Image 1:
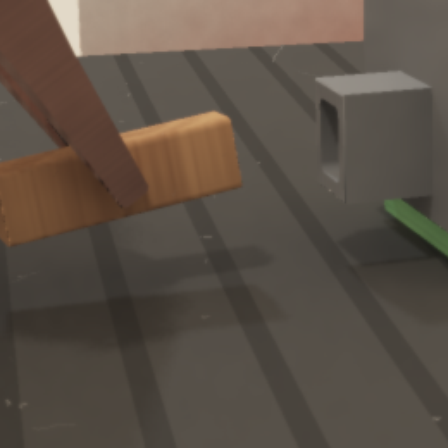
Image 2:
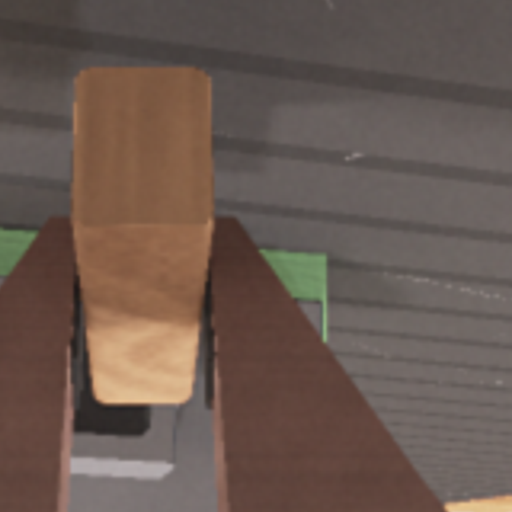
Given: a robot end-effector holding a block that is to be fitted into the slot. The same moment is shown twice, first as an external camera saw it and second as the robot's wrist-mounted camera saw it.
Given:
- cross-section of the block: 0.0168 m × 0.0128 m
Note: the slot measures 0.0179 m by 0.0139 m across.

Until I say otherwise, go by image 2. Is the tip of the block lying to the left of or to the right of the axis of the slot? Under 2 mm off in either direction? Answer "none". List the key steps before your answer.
Tip at (142, 340), slot at (107, 374)
Gap along the axis ≈ 23.7 mm
Pushed straight in, it lands at (129, 371)
Its miss has a component of 21.6 px right
Scale that way ≈ 6.54 px/mm
Offset = 21.6 / 6.54 = 3.3 mm
=> right
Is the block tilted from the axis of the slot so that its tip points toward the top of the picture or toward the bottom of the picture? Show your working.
Tip at (142, 340)
50 mm back along its center line: (142, 167)
If it were straight, that would be at (189, 233)
The difference has a component of 66.7 px toward the top of the picture
At about 10.11 px/mm, that's 66.7 / 10.11 = 6.6 mm
Its tail end leans asin(6.6 / 50) = 8° that way, so its tip points toward the bottom of the picture
=> down
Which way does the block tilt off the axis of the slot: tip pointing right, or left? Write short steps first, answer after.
Tip at (142, 340)
50 mm back along its center line: (142, 167)
If it were straight, that would be at (189, 233)
The difference has a component of 45.1 px left
At about 10.59 px/mm, that's 45.1 / 10.59 = 4.3 mm
Its tail end leans asin(4.3 / 50) = 5° that way, so its tip points right
=> right
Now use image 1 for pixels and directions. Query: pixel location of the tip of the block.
(227, 149)
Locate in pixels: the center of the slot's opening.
(329, 140)
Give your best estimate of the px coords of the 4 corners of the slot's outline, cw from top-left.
(319, 96), (337, 108), (339, 184), (321, 170)
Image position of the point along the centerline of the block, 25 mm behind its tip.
(124, 174)
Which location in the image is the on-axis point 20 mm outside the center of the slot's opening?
(246, 147)
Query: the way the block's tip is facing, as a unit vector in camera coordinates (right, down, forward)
[0.90, -0.25, 0.35]
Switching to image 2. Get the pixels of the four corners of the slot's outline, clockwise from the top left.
(67, 313), (156, 320), (150, 438), (57, 431)
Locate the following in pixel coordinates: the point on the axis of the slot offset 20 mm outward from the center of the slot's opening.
(116, 349)
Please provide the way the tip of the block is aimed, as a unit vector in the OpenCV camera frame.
[0.00, 0.48, 0.88]
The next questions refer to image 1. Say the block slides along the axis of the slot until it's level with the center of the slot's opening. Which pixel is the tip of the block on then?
(325, 140)
